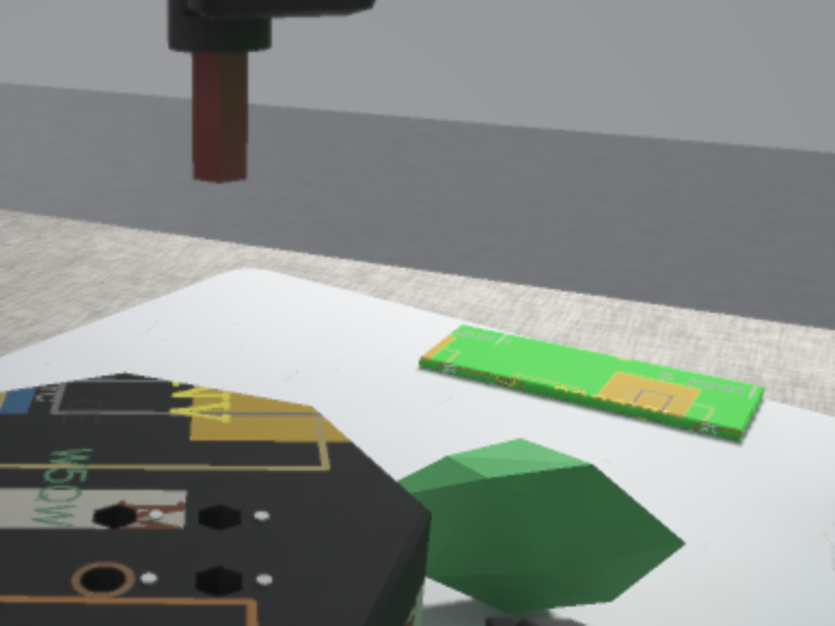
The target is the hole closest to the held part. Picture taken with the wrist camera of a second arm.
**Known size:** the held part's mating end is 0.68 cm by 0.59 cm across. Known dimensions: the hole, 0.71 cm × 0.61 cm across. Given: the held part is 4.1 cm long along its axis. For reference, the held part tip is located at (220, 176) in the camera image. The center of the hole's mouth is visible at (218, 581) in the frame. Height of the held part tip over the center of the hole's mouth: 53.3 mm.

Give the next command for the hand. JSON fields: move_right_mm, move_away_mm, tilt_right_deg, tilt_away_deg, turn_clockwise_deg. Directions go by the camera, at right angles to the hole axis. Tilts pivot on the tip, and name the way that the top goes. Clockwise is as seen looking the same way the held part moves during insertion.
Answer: {"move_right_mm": 0.0, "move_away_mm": 0.0, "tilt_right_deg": 0, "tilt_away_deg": 0, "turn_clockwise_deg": 0}
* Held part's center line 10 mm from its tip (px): (220, 82)
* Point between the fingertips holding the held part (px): (228, 2)
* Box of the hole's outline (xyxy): [194, 566, 242, 596]
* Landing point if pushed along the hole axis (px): (218, 581)
